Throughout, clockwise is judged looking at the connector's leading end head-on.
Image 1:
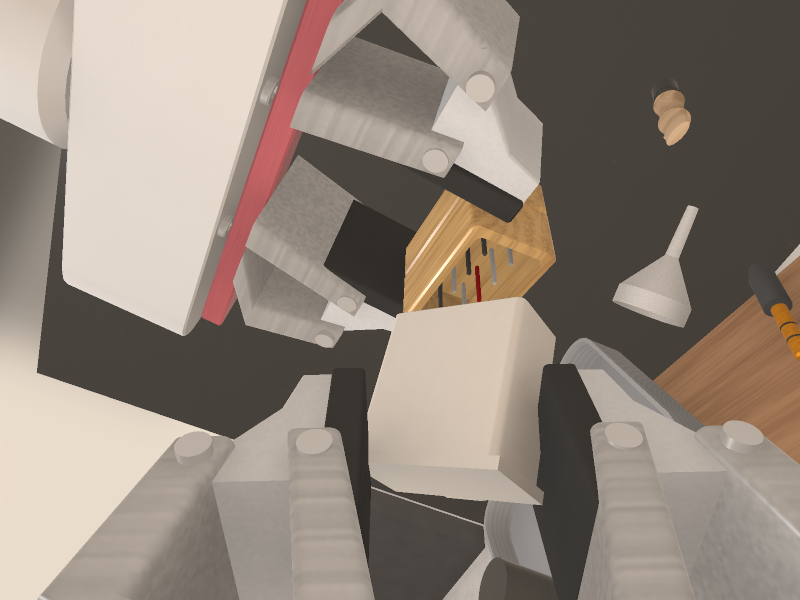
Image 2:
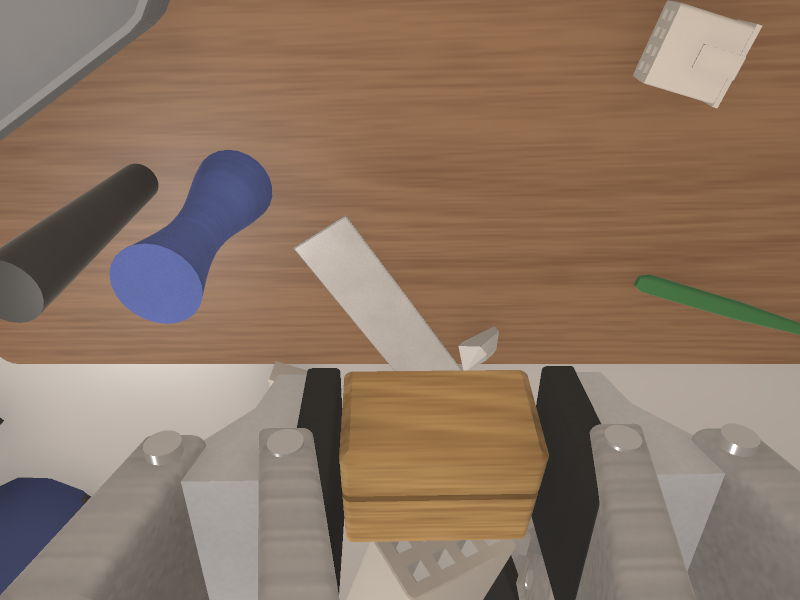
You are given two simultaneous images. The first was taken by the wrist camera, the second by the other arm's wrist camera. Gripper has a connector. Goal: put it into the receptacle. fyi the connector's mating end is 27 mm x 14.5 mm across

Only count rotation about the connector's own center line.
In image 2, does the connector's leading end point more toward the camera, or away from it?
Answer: toward

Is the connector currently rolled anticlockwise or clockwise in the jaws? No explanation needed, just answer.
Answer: clockwise

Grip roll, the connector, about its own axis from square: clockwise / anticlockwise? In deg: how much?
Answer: clockwise, 35°
